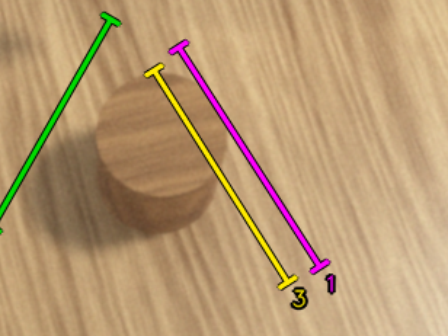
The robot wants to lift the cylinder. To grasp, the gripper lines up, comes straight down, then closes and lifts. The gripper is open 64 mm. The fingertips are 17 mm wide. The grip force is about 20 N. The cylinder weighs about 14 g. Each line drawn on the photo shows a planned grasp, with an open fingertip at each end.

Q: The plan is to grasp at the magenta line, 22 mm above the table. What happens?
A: A finger catches its edge, and pushes it aside.
